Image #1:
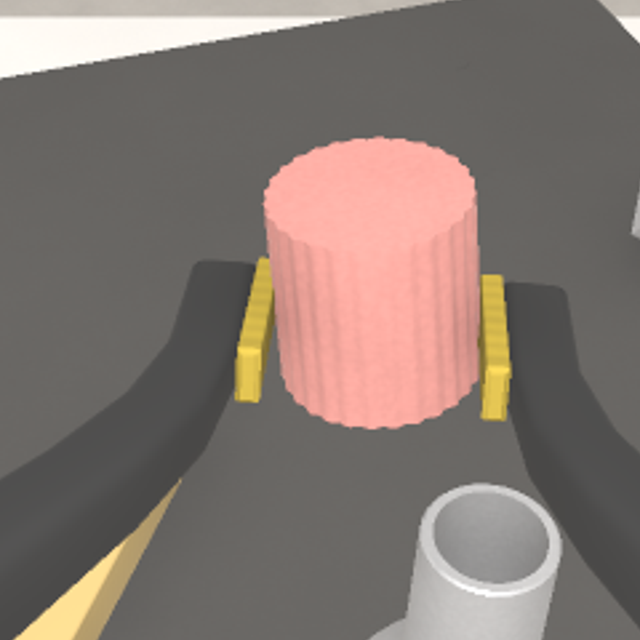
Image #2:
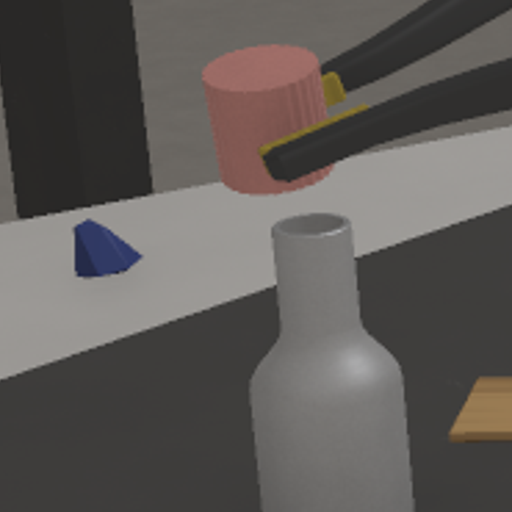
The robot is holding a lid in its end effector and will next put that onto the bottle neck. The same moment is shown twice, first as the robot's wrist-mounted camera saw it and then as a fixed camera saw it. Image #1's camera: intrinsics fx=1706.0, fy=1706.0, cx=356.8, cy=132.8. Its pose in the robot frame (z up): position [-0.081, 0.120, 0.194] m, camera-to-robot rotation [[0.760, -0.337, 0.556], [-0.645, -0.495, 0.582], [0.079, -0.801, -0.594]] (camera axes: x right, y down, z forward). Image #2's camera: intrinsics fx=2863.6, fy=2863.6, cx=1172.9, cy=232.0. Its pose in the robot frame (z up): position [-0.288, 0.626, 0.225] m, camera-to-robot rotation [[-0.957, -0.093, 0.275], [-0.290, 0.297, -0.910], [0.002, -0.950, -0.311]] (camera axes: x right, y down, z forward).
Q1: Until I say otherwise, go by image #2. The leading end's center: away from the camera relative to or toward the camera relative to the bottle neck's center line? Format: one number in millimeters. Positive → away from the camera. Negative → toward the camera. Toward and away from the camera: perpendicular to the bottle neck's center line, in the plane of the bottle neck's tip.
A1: -14.0

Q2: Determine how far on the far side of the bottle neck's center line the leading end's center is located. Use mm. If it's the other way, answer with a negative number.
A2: -14.0

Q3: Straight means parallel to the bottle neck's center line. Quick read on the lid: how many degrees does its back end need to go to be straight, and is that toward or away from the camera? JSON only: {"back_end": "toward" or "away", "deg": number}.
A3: {"back_end": "away", "deg": 9}
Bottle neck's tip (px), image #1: (491, 536)
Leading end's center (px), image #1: (381, 363)
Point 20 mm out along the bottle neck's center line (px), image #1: (517, 394)
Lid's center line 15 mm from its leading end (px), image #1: (372, 237)
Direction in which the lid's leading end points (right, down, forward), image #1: [0.06, 0.86, 0.51]
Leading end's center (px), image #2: (278, 169)
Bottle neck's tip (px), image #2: (311, 224)
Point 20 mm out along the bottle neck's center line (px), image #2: (301, 120)
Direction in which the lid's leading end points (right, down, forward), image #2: [0.01, 0.88, 0.47]
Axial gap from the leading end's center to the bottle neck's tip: 15.0 mm
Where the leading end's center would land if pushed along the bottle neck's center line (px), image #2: (285, 249)
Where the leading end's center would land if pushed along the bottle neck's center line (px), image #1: (368, 467)
